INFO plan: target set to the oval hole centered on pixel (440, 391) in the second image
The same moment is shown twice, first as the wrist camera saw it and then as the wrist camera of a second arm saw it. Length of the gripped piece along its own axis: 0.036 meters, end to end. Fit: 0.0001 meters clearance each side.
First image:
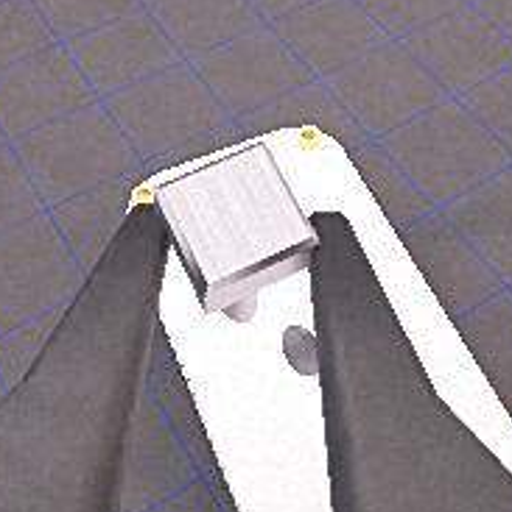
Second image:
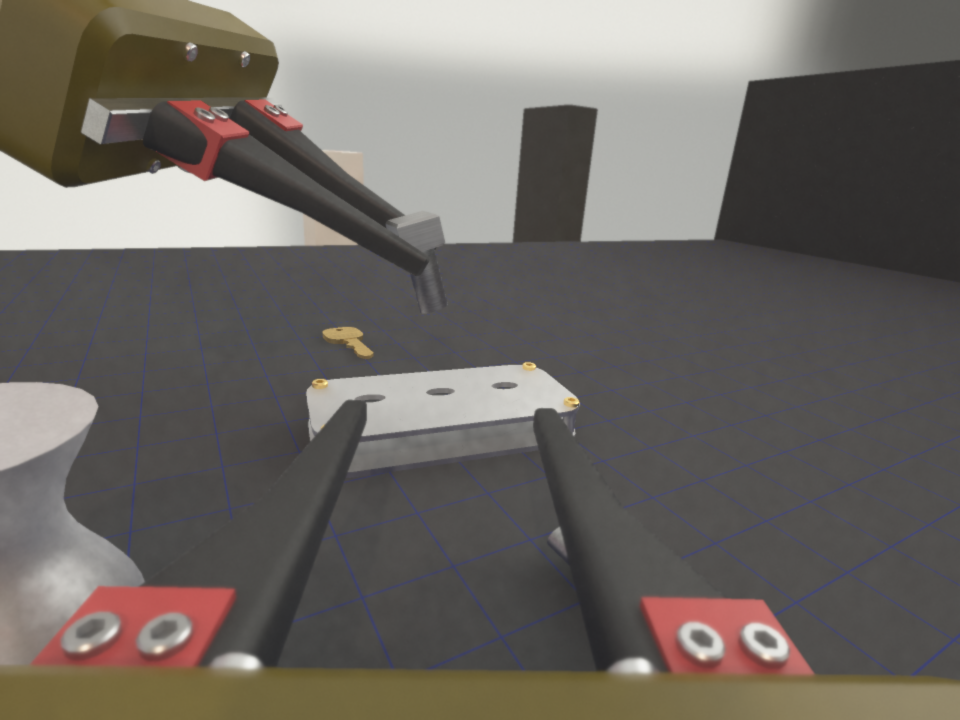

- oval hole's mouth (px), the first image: (302, 350)
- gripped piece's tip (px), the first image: (233, 290)
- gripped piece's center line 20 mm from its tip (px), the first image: (234, 251)
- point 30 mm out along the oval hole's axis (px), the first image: (296, 265)
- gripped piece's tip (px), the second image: (434, 308)
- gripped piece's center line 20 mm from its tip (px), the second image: (421, 259)
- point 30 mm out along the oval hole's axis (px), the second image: (443, 318)
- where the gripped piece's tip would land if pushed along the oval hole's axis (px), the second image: (431, 380)
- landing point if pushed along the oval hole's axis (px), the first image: (247, 375)
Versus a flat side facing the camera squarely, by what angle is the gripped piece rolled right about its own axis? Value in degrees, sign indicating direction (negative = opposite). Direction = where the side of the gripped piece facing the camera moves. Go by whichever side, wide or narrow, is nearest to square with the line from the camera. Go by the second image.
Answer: 15.1
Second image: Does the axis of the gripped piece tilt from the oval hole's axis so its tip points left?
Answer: no
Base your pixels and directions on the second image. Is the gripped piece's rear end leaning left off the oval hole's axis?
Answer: yes
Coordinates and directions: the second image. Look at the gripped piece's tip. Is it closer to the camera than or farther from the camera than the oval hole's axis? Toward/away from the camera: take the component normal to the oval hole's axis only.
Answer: farther
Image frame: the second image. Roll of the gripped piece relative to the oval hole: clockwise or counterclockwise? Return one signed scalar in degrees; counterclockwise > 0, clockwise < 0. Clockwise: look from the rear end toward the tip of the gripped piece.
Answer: 3.4
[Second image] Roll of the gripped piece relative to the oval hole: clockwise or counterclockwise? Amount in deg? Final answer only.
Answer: 3.4 degrees counterclockwise
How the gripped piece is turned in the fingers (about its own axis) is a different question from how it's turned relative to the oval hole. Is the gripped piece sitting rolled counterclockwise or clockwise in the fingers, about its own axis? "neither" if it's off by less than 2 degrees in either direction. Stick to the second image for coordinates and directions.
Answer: counterclockwise
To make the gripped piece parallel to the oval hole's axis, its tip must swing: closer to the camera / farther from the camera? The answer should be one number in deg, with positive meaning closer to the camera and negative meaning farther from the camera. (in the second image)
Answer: 4.3
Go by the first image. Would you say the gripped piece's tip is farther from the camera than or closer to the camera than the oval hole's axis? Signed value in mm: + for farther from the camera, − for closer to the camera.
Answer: -4
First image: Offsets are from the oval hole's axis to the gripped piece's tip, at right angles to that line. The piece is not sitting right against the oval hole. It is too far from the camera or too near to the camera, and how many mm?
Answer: Too near to the camera, by 4 mm.
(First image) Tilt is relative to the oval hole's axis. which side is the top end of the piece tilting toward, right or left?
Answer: right
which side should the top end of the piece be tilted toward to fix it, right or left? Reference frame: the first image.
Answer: left
